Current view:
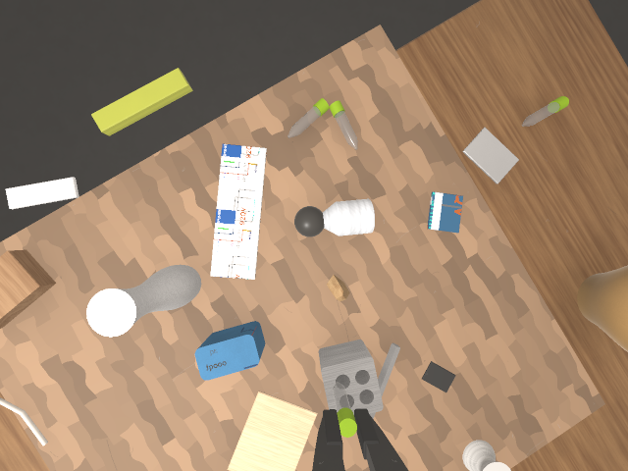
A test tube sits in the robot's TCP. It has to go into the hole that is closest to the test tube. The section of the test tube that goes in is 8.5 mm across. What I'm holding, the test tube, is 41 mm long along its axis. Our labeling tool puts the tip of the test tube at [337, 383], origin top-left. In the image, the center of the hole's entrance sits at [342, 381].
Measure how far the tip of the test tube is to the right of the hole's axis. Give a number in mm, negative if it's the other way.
-4
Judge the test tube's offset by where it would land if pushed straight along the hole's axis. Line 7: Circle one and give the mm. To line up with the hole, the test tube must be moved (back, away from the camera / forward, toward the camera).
Back, away from the camera, 1 mm
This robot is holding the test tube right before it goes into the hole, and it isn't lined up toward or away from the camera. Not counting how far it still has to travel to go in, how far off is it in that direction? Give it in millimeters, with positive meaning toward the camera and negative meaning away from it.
+1 mm
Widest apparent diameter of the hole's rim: 15 px
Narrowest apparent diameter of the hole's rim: 14 px
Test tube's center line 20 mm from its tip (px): [341, 402]
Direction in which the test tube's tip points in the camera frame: [-0.04, 0.01, 1.00]
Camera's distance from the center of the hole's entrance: 21.0 cm
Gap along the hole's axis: 2 mm
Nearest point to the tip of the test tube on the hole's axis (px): [343, 383]
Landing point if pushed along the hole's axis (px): [337, 381]
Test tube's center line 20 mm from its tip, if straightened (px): [341, 402]
